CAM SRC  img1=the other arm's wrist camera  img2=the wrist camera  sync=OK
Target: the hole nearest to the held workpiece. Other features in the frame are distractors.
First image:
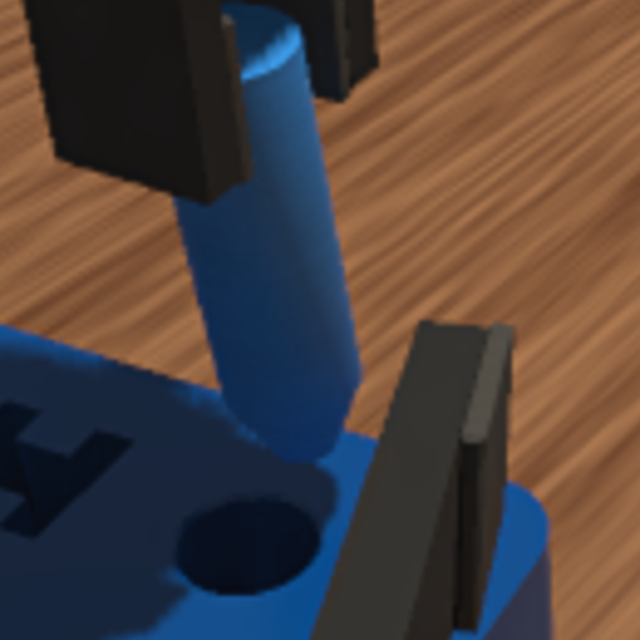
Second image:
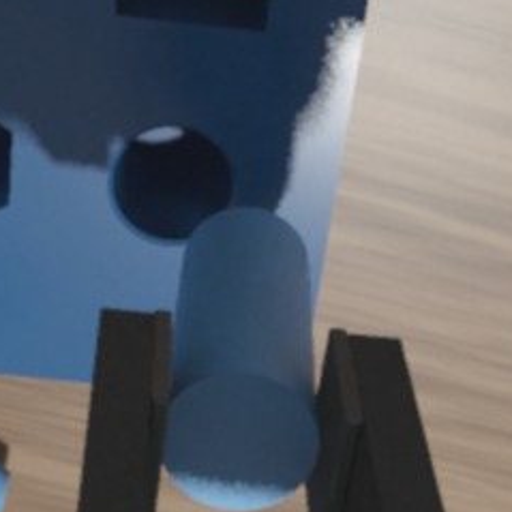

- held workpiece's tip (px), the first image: (305, 441)
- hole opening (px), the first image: (247, 542)
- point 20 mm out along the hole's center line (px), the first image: (225, 430)
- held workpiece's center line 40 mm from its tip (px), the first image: (252, 197)
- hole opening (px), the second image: (172, 186)
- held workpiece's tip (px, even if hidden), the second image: (246, 237)
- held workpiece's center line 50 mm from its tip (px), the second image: (240, 396)
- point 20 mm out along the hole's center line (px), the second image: (168, 240)
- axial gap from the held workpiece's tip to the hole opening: 0.96 cm
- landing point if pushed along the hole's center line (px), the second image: (245, 212)
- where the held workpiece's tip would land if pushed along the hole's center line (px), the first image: (313, 493)
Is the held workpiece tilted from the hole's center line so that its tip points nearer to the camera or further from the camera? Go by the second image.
further
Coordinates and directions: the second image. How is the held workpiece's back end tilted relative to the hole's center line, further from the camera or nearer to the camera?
nearer
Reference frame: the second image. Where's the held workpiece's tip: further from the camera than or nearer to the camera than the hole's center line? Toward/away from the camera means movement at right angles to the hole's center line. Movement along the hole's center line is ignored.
further
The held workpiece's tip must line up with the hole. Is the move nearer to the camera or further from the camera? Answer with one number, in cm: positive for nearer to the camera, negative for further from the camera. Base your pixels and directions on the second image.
0.40
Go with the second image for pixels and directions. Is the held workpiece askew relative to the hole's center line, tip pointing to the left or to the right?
right
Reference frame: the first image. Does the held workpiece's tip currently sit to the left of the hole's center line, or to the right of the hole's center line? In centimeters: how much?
right, 0.98 cm
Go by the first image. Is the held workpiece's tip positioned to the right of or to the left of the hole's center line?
right
